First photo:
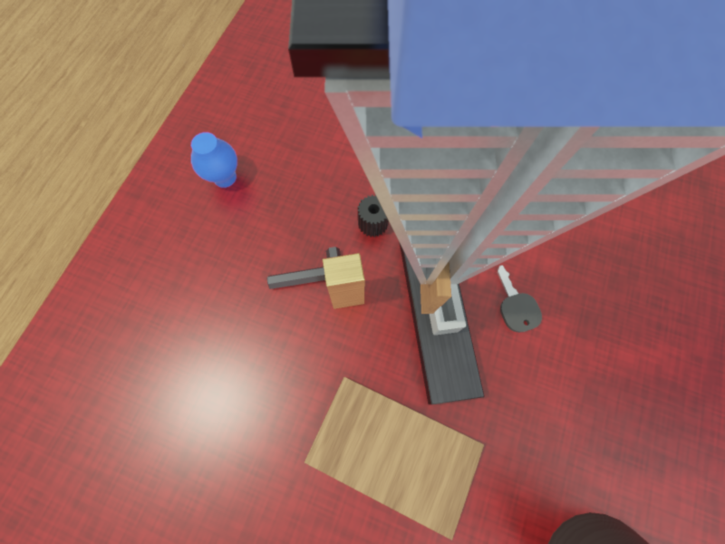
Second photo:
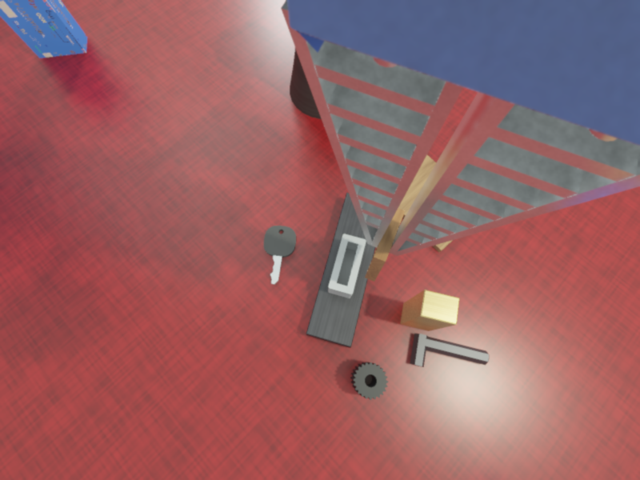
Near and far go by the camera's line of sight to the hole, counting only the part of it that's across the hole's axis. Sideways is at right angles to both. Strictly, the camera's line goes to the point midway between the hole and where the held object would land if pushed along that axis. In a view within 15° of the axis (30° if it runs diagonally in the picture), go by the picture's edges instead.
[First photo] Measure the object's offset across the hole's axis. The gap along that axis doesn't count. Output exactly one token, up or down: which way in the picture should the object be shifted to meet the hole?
up

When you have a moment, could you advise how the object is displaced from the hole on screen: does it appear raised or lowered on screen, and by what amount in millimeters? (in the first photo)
Lowered, 2.5 mm

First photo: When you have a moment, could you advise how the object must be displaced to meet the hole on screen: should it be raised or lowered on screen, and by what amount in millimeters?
Raised, 2.5 mm

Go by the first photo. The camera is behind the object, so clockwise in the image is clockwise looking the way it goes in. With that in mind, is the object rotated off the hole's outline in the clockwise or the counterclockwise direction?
It's rotated off in the clockwise direction.

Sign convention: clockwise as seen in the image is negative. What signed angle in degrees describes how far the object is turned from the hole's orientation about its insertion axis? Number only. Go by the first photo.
-7.7

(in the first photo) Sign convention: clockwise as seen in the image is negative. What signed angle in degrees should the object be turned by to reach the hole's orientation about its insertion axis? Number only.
7.7

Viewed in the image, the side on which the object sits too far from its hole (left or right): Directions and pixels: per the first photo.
Left
